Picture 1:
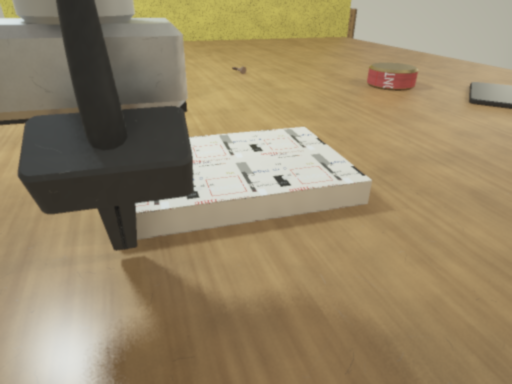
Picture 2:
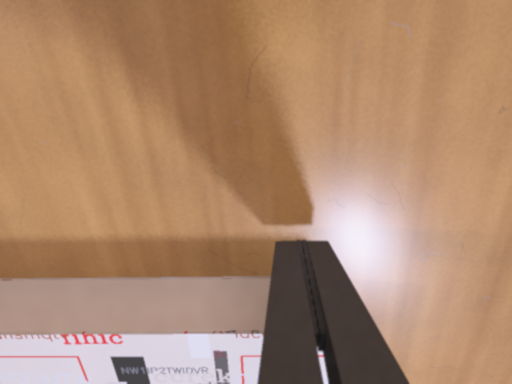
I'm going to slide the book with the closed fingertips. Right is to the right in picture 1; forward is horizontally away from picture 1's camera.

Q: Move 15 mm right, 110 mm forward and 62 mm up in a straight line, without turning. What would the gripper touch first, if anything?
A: The book
